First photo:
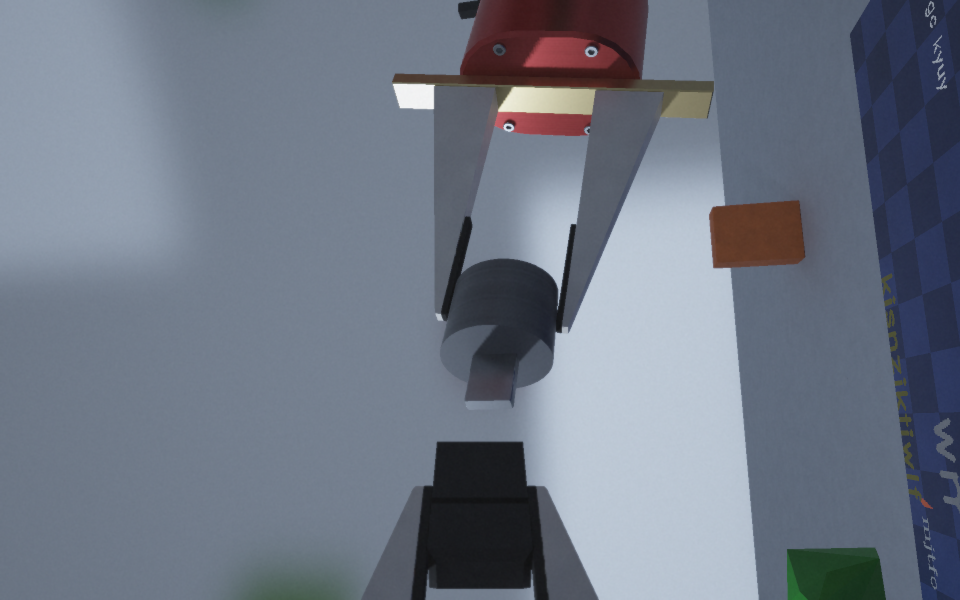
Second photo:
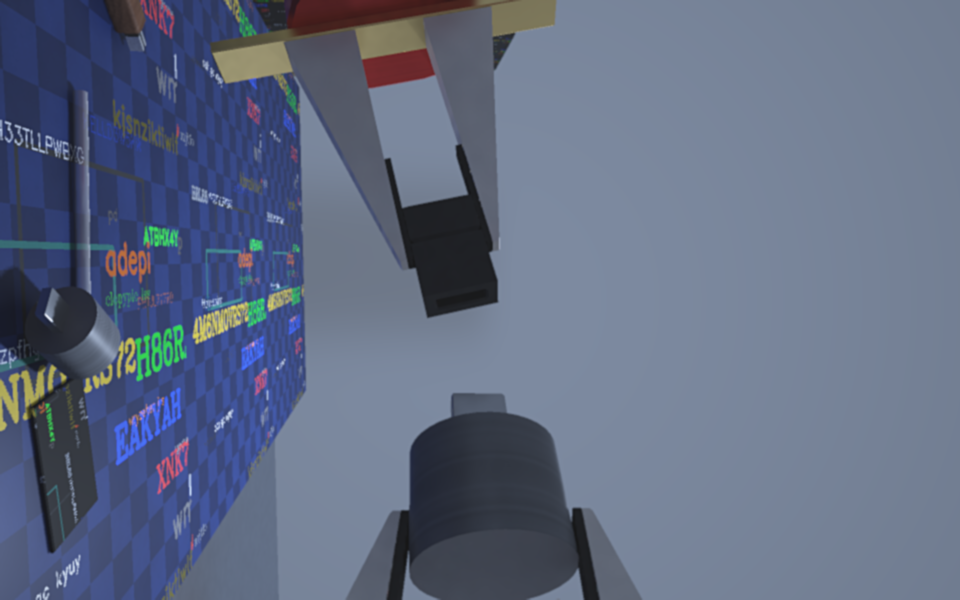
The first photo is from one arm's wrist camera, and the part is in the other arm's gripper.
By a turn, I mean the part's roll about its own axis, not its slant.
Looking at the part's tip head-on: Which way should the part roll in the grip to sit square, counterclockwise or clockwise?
clockwise
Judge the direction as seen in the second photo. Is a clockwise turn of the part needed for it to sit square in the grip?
no
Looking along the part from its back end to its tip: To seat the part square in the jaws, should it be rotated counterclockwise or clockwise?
counterclockwise
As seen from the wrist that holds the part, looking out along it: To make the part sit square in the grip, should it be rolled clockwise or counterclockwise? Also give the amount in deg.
counterclockwise, 8°
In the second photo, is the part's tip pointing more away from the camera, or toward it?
away
